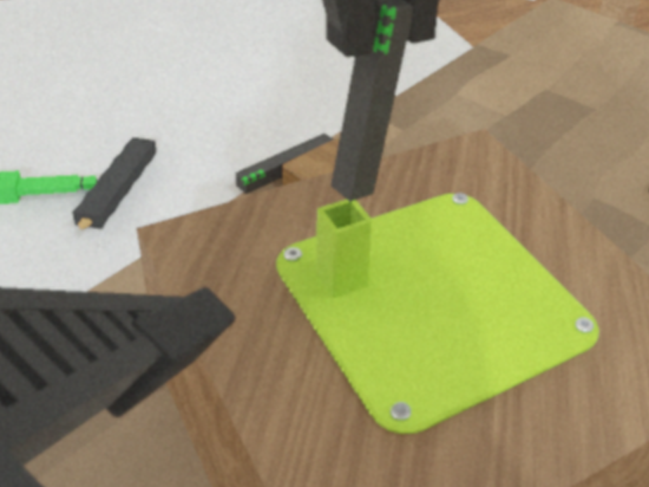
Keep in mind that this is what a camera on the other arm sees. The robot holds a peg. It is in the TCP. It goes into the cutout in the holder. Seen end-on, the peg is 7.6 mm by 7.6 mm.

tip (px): (351, 191)
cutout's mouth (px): (344, 215)
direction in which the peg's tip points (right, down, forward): [-0.23, 0.83, 0.51]
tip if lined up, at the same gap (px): (345, 184)
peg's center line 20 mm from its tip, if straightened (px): (354, 123)
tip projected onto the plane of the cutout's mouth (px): (350, 222)
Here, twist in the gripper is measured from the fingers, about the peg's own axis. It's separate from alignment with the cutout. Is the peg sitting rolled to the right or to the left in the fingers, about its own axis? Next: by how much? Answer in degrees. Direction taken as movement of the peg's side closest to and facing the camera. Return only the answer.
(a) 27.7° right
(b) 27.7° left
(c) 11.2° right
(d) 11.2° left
c
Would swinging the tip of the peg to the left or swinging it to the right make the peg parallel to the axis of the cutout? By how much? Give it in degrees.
7.6° right
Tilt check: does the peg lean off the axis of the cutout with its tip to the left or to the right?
left
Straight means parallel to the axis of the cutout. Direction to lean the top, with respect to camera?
Toward the camera.
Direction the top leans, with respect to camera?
Away from the camera.
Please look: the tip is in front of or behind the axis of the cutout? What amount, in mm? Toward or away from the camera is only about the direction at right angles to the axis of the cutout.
3.0 mm in front
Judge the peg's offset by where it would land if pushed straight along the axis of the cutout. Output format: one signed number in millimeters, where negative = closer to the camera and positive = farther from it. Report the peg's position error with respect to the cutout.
-3.0
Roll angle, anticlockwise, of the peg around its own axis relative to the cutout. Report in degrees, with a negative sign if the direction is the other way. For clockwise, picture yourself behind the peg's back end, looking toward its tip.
11.2
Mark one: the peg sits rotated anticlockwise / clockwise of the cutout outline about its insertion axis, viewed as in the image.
anticlockwise
